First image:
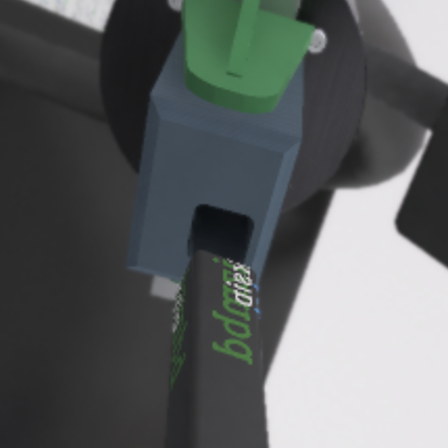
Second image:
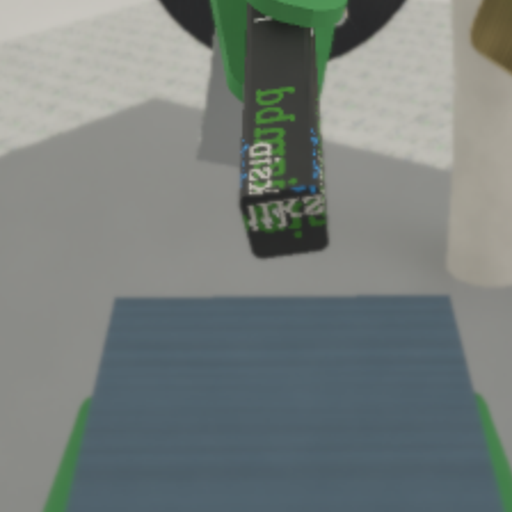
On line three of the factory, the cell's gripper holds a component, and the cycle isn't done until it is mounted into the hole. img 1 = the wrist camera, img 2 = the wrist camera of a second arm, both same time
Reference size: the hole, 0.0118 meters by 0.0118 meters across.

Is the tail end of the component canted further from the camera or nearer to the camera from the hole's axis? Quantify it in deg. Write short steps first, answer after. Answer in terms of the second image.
Leading end at (285, 224)
50 mm back along its center line: (282, 43)
If it were straight, that would be at (282, 71)
The difference has a component of 28.3 px nearer to the camera
At about 5.77 px/mm, that's 28.3 / 5.77 = 4.9 mm
Its tail end leans asin(4.9 / 50) = 6° that way, so its leading end points further from the camera
=> Nearer, 6 degrees
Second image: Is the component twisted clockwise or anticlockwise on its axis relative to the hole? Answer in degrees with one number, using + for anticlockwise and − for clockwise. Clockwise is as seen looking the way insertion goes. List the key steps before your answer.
Across its leading end, its midline runs from (245, 230) to (325, 218)
Matched to the hole, that would run from (244, 224) to (325, 223)
So it's rolled about 10° clockwise
=> -10
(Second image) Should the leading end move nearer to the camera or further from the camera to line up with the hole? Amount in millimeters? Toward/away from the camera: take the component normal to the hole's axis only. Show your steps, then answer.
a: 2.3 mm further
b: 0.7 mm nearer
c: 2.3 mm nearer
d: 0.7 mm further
The second image: leading end at (285, 224), hole at (247, 353)
The first image: leading end at (214, 287), hole at (219, 238)
Let g be the gap along the axis, d the offset away from the second image's camera, and s the offset to the right in the second image
s ≈ 4.5 mm
In the second image it looks 17.8 mm out along the axis: 0.67 g - 0.74 d + 0.03 s = 17.8
In the first image it looks 0.8 mm across the axis (right is positive): -1.0 d + 0.02 s = 0.8
Solving: g = 25.6 mm, d = -0.7 mm
=> d
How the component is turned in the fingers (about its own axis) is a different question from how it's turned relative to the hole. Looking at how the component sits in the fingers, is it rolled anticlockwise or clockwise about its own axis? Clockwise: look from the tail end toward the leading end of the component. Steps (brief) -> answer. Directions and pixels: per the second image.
Across its leading end, its midline runs from (245, 230) to (325, 218)
Square in the fingers, that would run from (245, 217) to (324, 231)
So it's rolled about 22° clockwise
=> Clockwise
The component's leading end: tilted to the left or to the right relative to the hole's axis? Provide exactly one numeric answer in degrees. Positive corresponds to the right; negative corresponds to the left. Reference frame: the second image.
0
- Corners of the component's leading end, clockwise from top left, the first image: (195, 247), (259, 271), (232, 324), (171, 303)
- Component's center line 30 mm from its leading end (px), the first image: (215, 407)
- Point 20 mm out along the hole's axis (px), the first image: (209, 292)
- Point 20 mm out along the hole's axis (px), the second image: (251, 252)
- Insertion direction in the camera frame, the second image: [0.02, 0.73, -0.68]
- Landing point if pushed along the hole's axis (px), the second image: (287, 349)
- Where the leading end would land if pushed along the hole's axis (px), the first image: (227, 217)
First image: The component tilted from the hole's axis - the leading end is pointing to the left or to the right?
Left
